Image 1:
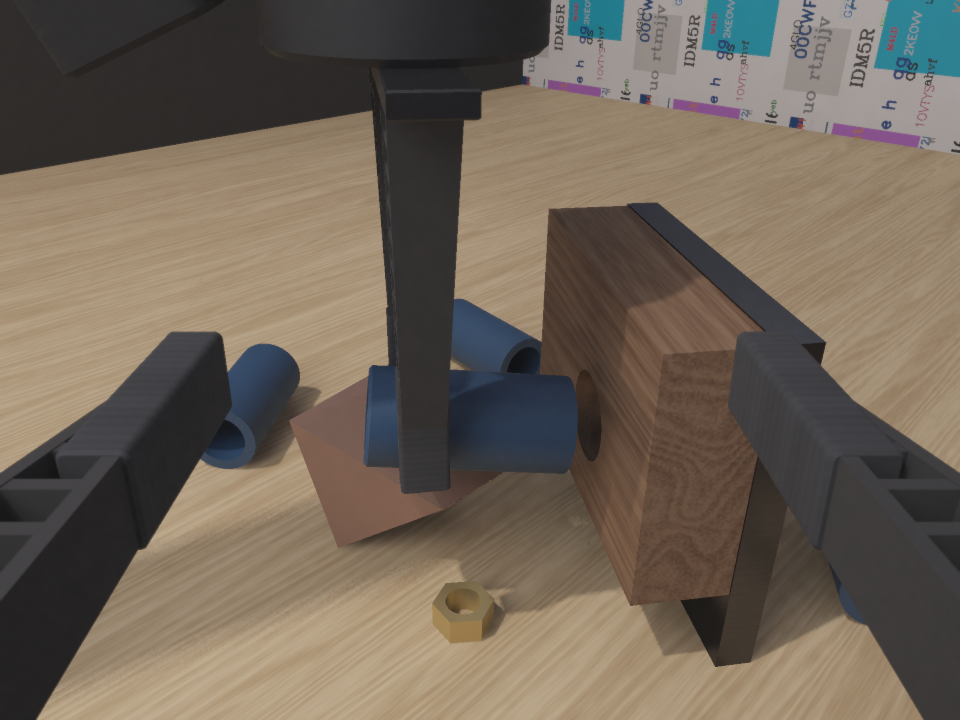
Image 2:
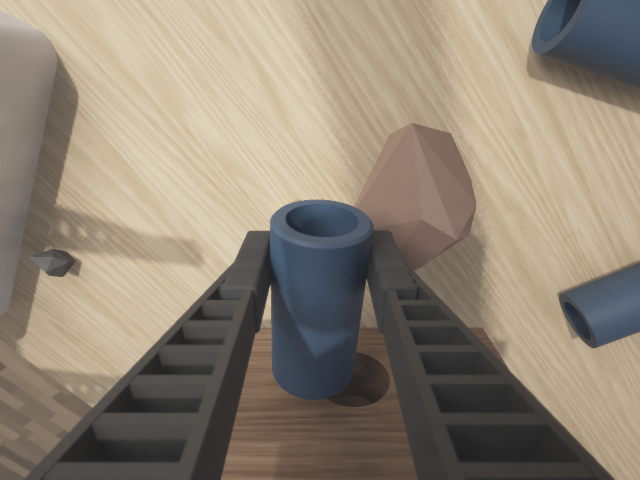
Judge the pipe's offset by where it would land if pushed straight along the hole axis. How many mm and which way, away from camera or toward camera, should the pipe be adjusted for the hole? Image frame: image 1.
18.1 mm away from the camera.
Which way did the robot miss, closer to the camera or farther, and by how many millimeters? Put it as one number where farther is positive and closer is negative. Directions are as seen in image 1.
-18.1 mm
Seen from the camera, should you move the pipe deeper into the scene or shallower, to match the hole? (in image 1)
Deeper
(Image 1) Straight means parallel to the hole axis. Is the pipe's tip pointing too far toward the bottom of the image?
Yes
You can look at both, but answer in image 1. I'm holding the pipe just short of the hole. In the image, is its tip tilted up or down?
Down
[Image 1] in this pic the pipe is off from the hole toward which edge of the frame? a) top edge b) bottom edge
b
